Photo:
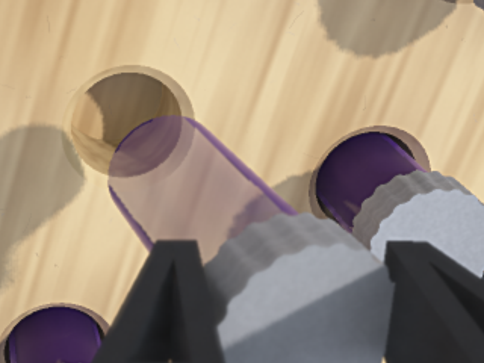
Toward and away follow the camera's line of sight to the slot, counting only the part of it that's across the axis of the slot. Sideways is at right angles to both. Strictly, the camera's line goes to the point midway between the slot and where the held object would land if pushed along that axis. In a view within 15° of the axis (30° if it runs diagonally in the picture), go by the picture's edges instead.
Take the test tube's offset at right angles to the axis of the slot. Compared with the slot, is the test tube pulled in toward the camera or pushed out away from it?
Pulled in

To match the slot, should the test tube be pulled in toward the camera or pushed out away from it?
Pushed out

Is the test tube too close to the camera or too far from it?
Too close

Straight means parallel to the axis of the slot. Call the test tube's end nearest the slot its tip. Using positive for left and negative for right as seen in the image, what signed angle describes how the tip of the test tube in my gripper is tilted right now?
7.7°

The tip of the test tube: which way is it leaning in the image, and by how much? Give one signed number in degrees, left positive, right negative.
7.7°

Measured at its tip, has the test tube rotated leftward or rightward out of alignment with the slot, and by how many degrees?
Leftward, 7.7°

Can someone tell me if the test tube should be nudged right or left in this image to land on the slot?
It should be nudged left.

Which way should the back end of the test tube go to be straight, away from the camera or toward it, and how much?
Toward the camera, 3.6 degrees.
